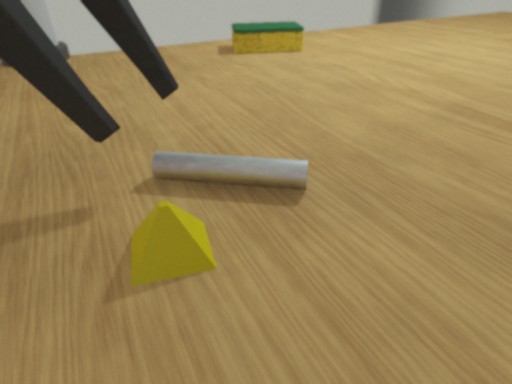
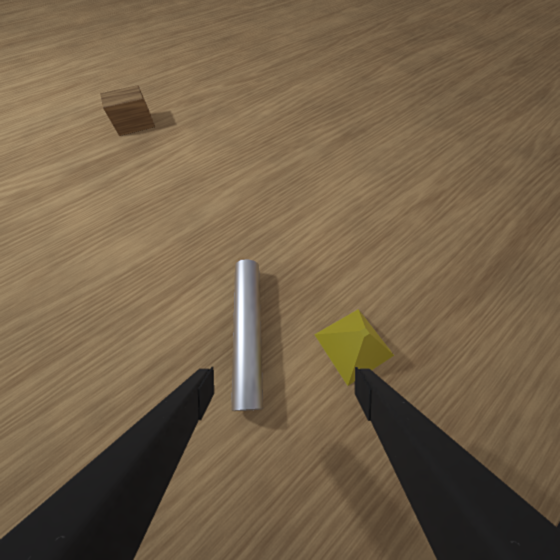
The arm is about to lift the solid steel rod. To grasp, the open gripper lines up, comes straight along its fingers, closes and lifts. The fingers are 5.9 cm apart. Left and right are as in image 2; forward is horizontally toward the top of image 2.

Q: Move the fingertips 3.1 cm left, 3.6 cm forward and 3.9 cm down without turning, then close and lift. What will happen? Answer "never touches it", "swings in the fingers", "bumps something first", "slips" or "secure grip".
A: secure grip
